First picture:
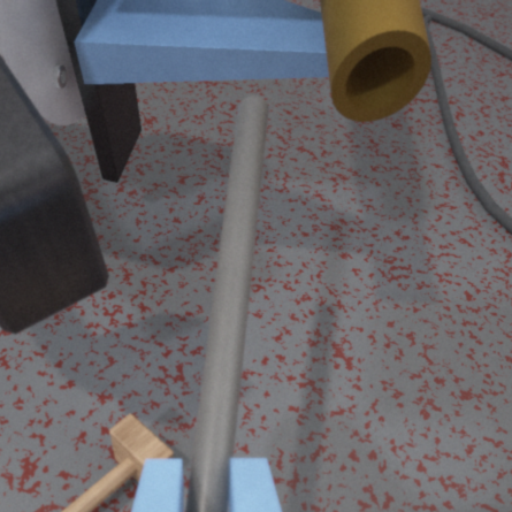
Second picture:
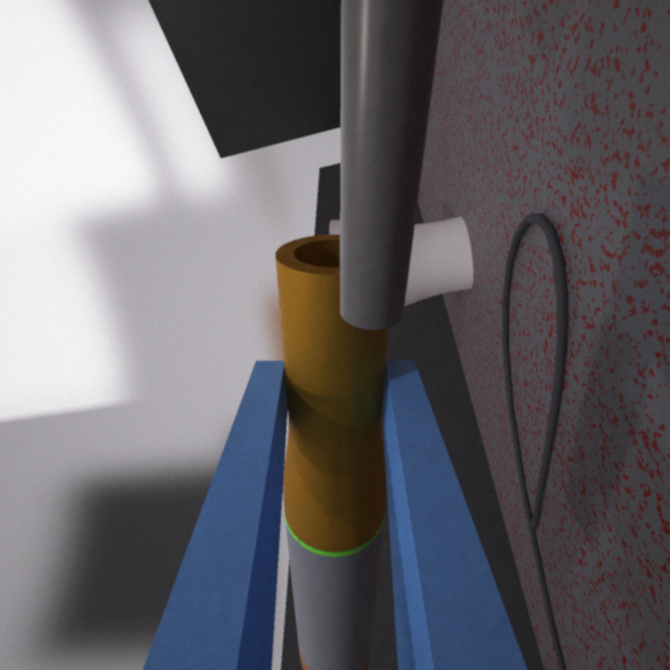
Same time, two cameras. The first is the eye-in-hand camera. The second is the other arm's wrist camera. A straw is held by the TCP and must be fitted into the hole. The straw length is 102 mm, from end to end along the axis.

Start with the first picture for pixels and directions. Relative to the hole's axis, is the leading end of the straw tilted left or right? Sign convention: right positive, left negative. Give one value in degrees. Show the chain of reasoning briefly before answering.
Leading end at (253, 110)
50 mm back along its center line: (227, 333)
If it were straight, that would be at (263, 335)
The difference has a component of 34.3 px left
At about 5.98 px/mm, that's 34.3 / 5.98 = 5.7 mm
Its rear end leans asin(5.7 / 50) = 7° that way, so its leading end points right
Answer: 7
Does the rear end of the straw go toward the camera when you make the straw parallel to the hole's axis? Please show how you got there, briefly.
Leading end at (253, 110)
50 mm back along its center line: (227, 333)
If it were straight, that would be at (263, 335)
The difference has a component of 6.0 px toward the camera
At about 3.02 px/mm, that's 6.0 / 3.02 = 2.0 mm
Its rear end leans asin(2.0 / 50) = 2° that way, so its leading end points away from the camera
Answer: No
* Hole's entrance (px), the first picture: (379, 80)
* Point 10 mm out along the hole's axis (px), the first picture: (386, 119)
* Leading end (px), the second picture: (371, 310)
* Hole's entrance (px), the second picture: (334, 252)
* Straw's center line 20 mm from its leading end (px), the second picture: (388, 57)
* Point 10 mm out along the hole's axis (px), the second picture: (334, 182)
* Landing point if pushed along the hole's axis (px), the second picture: (370, 333)
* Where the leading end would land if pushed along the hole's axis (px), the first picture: (252, 100)
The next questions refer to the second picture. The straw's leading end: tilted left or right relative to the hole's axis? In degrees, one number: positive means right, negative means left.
0
